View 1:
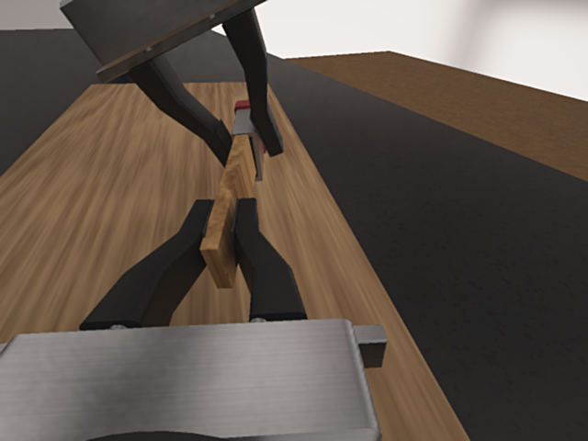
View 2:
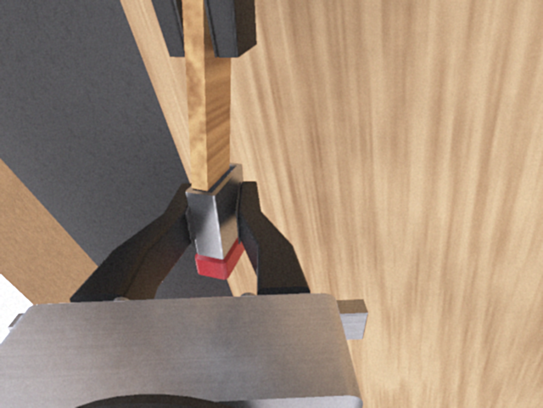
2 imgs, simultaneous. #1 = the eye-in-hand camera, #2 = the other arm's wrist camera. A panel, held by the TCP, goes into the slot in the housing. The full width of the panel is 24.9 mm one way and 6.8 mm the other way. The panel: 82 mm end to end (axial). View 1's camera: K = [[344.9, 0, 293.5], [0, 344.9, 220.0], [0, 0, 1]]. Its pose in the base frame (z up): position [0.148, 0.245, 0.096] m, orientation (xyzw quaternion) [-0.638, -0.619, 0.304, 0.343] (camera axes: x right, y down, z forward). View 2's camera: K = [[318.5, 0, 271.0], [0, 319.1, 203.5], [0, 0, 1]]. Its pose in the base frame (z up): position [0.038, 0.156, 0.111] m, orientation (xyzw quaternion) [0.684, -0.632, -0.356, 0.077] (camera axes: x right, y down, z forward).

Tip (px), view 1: [246, 154]
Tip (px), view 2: [212, 177]
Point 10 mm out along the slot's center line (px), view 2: [213, 156]
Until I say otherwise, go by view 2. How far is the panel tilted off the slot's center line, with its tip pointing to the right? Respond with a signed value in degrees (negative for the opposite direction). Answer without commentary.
-6
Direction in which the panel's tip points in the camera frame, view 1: [0.04, -0.69, 0.72]
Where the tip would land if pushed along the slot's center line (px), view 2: [212, 180]
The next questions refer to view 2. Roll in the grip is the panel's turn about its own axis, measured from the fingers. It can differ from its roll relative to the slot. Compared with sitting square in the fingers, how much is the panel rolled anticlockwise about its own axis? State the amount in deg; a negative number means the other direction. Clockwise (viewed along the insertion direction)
7
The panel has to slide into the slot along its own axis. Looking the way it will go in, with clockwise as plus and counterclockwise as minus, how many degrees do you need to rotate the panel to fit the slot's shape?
+2°
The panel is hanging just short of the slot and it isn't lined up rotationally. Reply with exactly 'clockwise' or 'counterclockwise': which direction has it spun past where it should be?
counterclockwise
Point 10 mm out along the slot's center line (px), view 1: [246, 167]
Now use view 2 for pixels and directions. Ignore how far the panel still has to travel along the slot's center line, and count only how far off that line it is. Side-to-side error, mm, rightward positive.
-1.8 mm
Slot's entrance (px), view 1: [247, 158]
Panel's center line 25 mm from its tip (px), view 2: [211, 120]
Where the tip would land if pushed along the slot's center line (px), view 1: [246, 152]
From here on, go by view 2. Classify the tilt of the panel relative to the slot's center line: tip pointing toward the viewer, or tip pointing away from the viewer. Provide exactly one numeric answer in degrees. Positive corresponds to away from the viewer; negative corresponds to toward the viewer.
-1
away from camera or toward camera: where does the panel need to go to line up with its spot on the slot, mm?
away from camera, 3.5 mm
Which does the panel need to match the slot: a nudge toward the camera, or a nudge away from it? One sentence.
It needs a nudge away from the camera.
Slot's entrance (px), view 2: [216, 176]
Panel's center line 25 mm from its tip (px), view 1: [239, 181]
